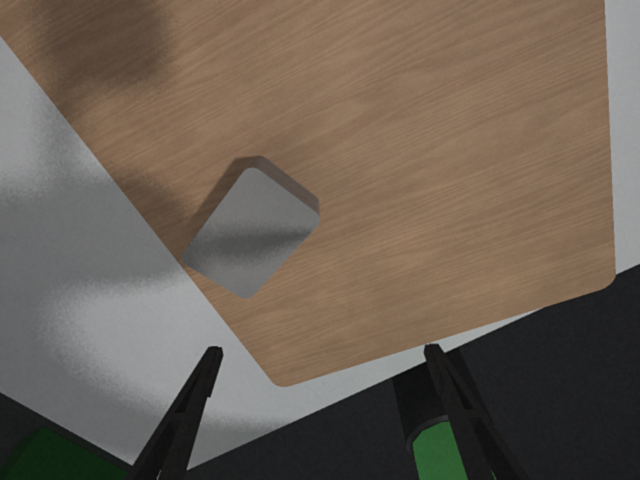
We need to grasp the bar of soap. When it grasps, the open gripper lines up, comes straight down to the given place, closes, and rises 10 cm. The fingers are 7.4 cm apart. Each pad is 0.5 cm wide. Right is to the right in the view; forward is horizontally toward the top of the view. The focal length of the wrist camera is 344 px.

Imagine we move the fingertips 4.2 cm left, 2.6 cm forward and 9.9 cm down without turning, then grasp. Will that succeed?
No.

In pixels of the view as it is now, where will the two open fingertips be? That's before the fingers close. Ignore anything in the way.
[187, 188] and [314, 186]

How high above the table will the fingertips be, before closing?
2.8 cm

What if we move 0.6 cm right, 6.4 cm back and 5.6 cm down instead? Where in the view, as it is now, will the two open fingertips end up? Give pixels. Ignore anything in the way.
[270, 354] and [393, 353]

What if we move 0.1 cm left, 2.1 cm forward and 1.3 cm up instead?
[199, 335] and [441, 332]

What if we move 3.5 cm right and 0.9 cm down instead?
[317, 332] and [506, 330]

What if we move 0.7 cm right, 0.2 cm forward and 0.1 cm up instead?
[240, 349] and [444, 347]

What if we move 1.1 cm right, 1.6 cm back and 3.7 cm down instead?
[268, 316] and [420, 314]

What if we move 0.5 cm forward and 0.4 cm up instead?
[218, 347] and [428, 344]

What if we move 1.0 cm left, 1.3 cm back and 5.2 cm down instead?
[231, 292] and [374, 290]

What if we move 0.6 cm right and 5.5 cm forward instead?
[216, 216] and [470, 213]
